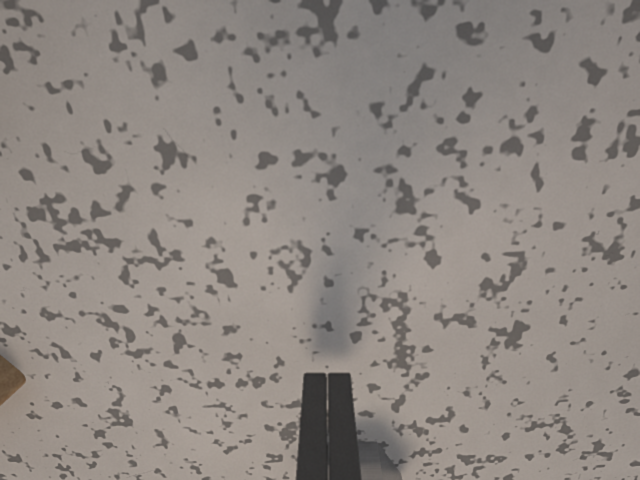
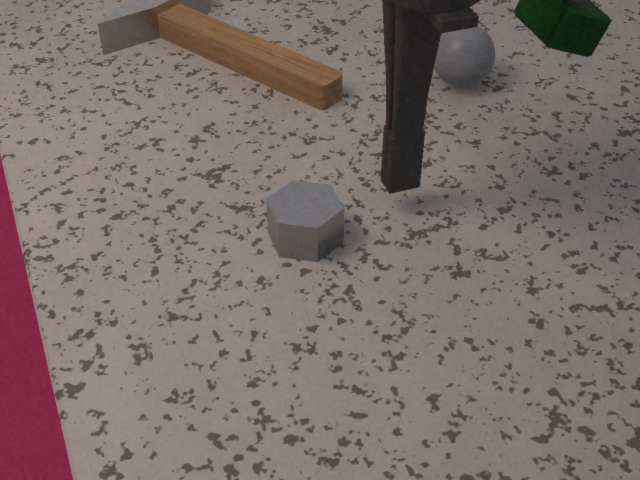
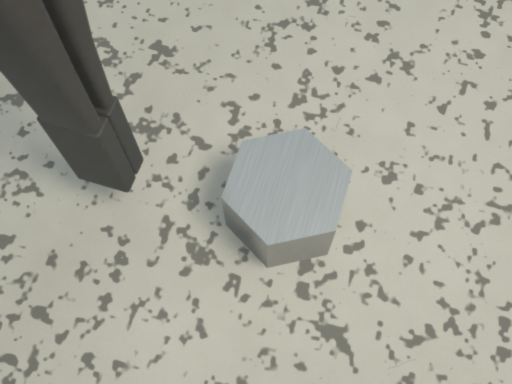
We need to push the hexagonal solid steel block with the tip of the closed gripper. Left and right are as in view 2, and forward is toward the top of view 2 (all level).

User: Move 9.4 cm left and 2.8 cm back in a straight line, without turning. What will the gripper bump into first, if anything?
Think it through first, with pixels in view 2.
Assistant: Path of the gripper's tip: (400, 183) to (236, 214)
Height above the table: 1.7 cm to 1.7 cm
After 3.3 cm, a finger hits the hexagonal solid steel block at (331, 197).
Answer: The hexagonal solid steel block
